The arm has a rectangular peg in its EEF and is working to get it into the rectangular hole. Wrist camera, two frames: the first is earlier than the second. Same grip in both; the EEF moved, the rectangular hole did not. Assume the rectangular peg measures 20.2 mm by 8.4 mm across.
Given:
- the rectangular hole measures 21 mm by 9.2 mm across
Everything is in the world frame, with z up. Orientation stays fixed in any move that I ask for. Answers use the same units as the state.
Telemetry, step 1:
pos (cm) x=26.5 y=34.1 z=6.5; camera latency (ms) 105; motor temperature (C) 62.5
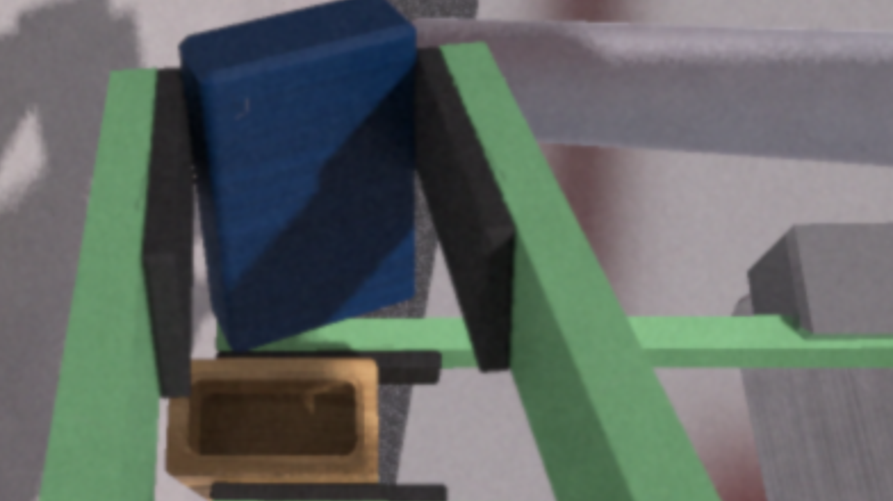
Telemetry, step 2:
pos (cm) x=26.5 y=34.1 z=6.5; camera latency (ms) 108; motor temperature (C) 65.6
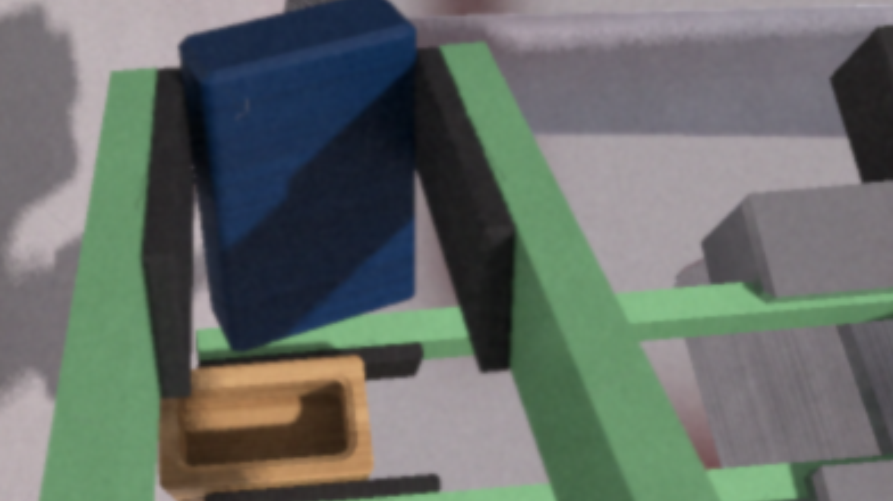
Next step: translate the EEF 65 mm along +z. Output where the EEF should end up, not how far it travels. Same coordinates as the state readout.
x=26.5 y=34.1 z=13.0
